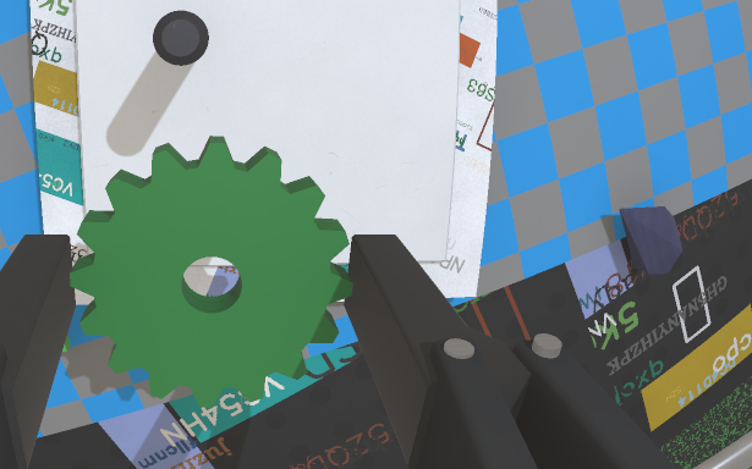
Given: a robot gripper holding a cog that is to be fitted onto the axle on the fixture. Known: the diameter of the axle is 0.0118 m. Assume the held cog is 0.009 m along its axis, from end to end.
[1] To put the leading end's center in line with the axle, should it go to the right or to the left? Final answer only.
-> Left

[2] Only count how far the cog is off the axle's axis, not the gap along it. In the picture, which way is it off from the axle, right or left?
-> right

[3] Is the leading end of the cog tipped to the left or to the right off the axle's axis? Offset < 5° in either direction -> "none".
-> none

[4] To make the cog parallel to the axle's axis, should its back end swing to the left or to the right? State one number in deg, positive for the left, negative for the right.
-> 0

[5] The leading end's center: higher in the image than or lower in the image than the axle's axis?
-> Lower

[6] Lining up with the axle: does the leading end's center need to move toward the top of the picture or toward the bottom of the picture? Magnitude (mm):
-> 48.2 mm up
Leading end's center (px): (211, 270)
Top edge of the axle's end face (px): (180, 19)
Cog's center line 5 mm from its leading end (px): (211, 278)
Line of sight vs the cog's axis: 20°

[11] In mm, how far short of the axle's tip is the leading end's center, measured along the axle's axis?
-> Can't tell exactly when looking along the axis: roughly 3 to 17 mm. A look from the side would help.
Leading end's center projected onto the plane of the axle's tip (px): (211, 259)
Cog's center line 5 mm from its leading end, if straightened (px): (211, 278)
